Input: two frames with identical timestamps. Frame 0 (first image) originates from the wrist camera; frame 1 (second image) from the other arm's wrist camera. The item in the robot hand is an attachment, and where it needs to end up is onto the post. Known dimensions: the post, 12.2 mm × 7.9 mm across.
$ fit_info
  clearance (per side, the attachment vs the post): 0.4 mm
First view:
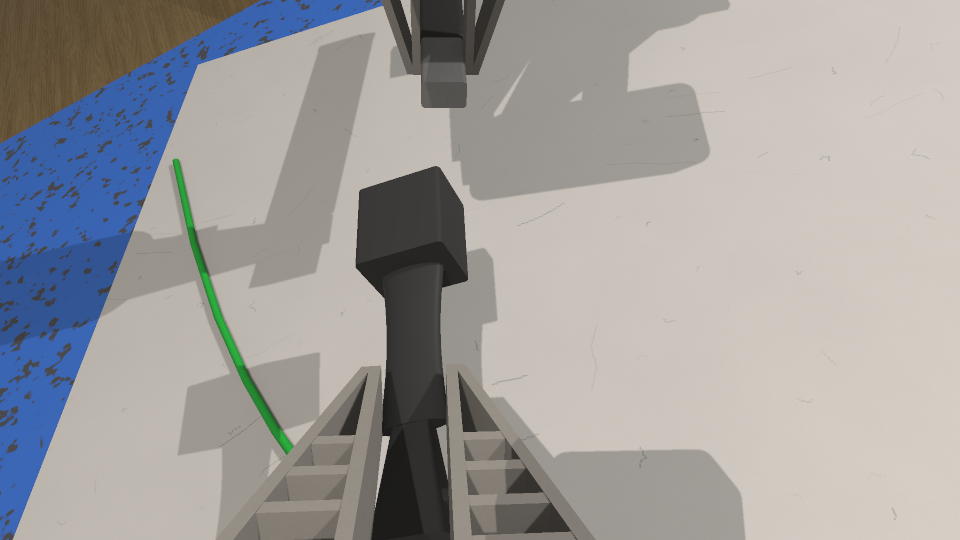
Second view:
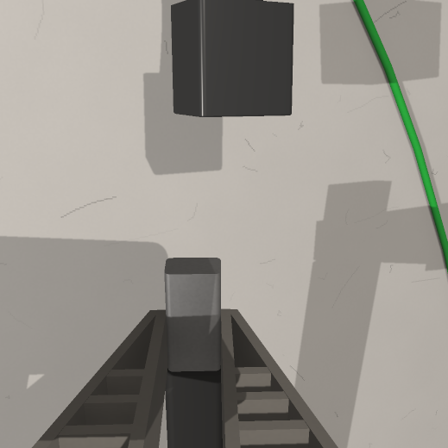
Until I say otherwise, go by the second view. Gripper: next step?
Tilt the attachment's tail end 10° closer to the camera, pivoting on its leading end. Twist it 23° clockwise, as seen from its tail end. Move the attachment 8.4 mm left and 10.0 mm closer to the camera. Then push it straight on.
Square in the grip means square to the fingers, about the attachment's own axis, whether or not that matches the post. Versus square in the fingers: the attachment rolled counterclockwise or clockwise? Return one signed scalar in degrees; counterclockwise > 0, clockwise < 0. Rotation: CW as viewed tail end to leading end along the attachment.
23
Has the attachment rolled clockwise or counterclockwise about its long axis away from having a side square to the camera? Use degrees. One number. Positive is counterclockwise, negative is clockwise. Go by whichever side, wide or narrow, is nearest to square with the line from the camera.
25
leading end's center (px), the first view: (412, 198)
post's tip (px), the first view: (443, 95)
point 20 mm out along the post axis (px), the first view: (445, 137)
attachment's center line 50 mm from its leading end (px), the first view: (413, 385)
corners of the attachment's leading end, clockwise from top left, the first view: (357, 189), (438, 163), (465, 207), (389, 229)
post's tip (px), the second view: (193, 265)
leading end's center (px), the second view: (231, 114)
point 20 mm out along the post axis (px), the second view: (191, 179)
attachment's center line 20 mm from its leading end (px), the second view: (231, 15)
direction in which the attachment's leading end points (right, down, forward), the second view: [-0.01, 0.97, 0.24]
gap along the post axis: 31.2 mm
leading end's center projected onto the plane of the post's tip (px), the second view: (230, 245)
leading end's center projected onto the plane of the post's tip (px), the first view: (413, 127)
